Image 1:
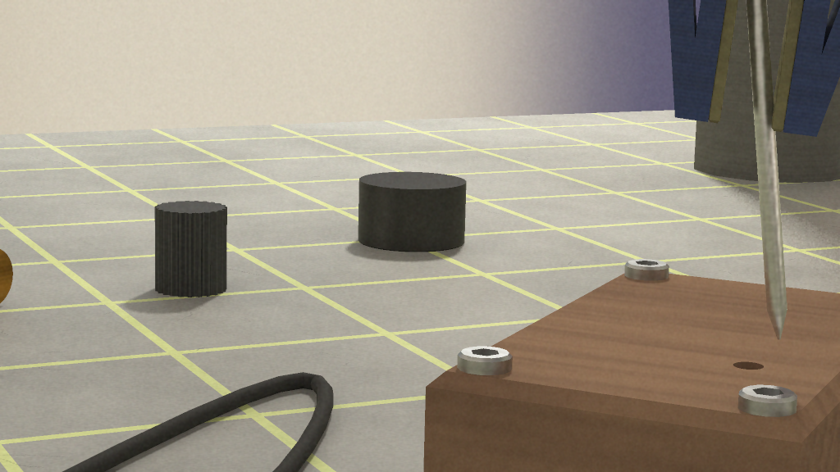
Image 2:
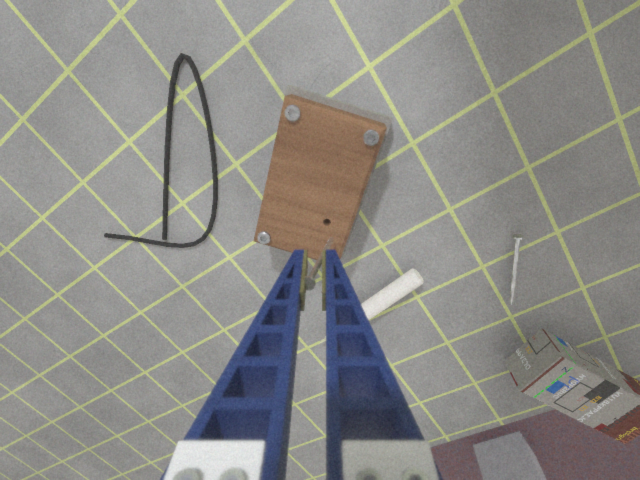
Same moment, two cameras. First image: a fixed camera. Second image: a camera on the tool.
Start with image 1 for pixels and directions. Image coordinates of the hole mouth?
(748, 365)
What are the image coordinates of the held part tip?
(779, 339)
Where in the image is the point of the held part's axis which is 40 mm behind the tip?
(757, 14)
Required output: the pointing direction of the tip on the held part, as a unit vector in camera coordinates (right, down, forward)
[0.09, 0.99, 0.10]
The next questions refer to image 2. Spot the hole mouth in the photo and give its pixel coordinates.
(326, 222)
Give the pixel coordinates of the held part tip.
(332, 237)
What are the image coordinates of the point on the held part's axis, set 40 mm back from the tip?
(312, 274)
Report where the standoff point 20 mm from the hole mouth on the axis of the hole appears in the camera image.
(322, 239)
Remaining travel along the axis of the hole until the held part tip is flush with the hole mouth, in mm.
5.1 mm
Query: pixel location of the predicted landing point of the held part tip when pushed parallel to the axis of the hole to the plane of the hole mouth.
(333, 232)
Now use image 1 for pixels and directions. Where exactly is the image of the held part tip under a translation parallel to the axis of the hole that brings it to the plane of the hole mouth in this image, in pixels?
(776, 378)
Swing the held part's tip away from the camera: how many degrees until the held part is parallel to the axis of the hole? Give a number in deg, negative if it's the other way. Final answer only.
+4
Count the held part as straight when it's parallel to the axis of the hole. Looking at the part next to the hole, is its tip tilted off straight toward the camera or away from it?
Its tip is tilted off toward the camera.
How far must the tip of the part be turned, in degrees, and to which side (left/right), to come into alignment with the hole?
7 degrees, left
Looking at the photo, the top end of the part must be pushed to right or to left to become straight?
right
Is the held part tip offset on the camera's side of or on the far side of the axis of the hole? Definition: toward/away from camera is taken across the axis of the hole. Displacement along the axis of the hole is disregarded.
camera's side
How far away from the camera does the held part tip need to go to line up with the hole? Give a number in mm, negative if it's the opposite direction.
+5.5
